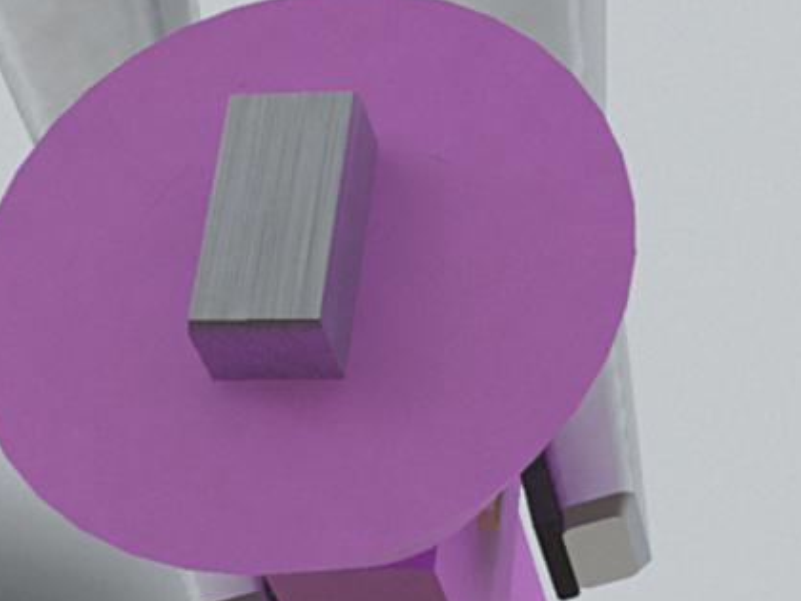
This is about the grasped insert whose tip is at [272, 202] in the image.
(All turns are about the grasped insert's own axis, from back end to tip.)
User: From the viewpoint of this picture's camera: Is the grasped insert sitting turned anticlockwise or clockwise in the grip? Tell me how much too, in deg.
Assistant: clockwise, 17 degrees
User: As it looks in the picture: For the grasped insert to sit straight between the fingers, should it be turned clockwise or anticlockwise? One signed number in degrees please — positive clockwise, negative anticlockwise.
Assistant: -17
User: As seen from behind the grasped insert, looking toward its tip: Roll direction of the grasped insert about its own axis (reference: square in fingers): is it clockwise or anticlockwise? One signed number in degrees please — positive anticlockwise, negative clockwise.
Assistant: 17
